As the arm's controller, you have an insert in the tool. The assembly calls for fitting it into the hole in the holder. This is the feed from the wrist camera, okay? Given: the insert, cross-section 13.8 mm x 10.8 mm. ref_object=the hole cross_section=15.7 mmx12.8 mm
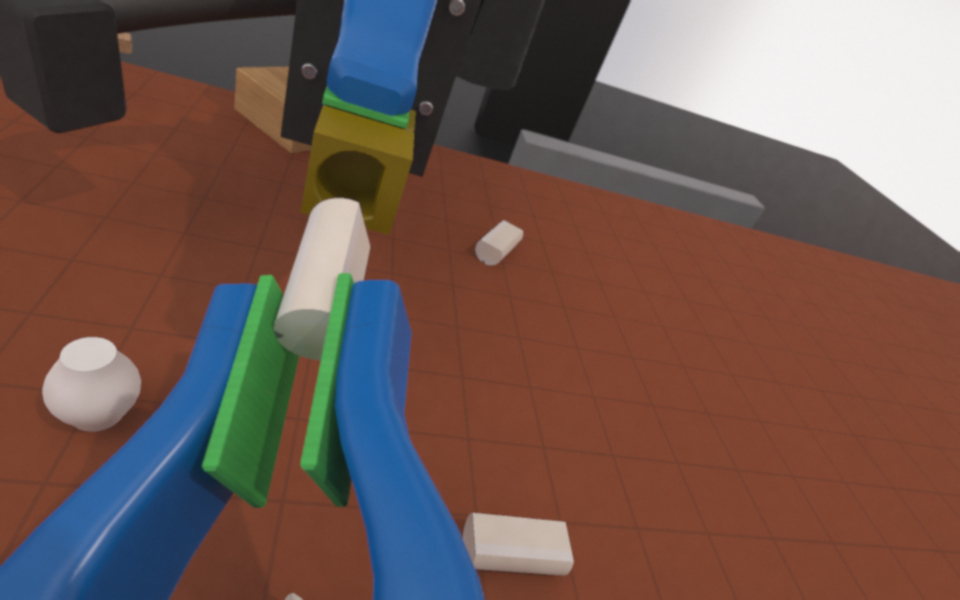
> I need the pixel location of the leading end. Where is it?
[345, 226]

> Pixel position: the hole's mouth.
[354, 187]

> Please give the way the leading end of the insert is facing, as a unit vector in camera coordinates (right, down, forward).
[0.00, -0.74, 0.67]

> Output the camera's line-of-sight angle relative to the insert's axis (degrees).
42.4°

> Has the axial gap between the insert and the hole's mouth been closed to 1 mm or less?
No

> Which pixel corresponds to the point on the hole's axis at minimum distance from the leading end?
[349, 210]

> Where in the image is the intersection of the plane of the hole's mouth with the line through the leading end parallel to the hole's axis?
[350, 202]

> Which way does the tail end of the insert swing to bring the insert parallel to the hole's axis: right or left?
Right

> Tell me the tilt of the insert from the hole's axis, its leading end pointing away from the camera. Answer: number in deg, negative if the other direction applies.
-5.5

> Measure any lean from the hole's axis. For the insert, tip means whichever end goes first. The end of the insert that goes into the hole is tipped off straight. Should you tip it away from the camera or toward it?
away

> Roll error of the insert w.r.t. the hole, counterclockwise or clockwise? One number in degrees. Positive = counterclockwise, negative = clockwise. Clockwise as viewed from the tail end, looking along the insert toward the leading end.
22.7

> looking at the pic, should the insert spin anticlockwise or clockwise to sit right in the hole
clockwise

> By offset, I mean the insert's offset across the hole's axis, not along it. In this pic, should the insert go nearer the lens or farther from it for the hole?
Nearer
